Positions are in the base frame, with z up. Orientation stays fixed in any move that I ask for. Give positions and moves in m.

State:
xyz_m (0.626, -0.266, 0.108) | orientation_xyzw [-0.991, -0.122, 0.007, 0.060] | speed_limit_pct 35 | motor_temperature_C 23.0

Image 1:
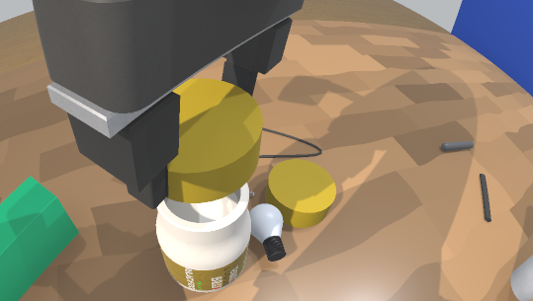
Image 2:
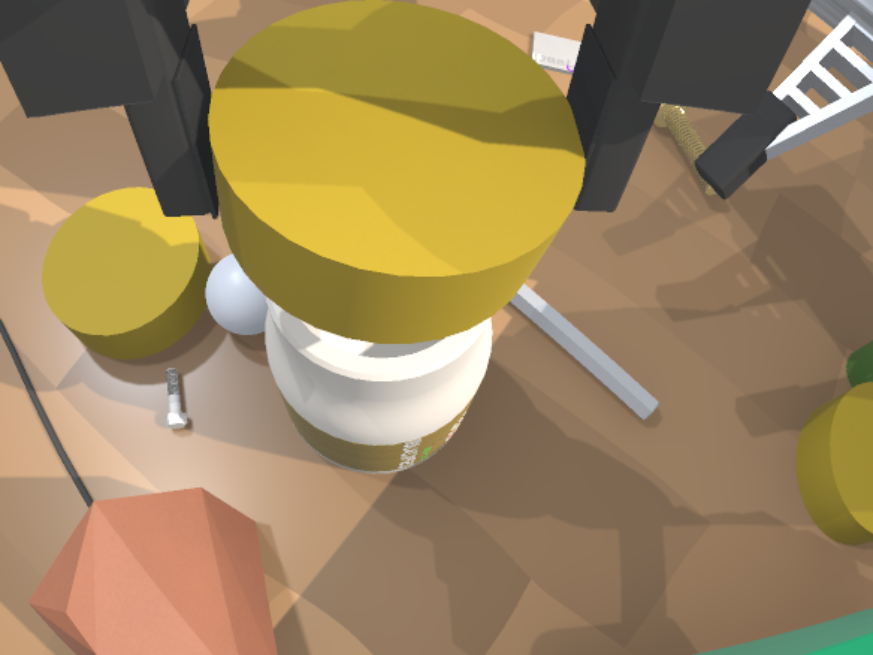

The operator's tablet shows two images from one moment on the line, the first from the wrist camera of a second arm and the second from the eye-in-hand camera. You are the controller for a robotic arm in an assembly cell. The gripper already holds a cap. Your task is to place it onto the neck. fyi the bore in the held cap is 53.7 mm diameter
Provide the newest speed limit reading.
35%
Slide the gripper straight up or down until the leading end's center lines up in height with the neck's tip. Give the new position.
(0.626, -0.266, 0.080)
